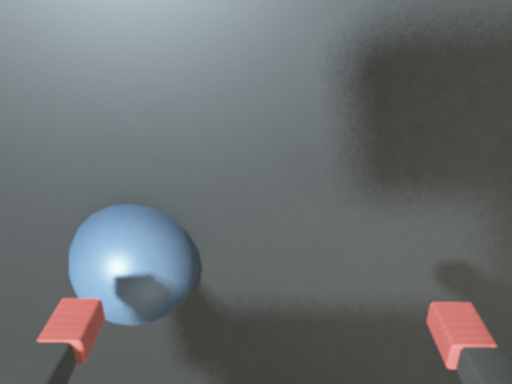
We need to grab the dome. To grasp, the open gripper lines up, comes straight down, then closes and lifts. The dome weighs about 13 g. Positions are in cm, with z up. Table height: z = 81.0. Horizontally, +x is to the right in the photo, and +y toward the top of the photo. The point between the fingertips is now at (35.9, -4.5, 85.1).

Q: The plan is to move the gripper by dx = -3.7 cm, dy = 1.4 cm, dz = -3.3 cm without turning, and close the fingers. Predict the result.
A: The fingers miss it, and close on air.

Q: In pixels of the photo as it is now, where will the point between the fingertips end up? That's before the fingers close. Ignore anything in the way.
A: (143, 200)

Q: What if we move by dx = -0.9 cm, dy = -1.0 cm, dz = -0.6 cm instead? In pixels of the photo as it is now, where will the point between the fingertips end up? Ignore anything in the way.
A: (232, 324)

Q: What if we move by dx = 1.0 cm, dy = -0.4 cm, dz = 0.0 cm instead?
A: (304, 321)

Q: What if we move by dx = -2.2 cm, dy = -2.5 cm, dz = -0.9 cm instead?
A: (188, 353)

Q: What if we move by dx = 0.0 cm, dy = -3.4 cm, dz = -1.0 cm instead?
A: (264, 373)

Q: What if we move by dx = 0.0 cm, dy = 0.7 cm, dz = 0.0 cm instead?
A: (265, 287)
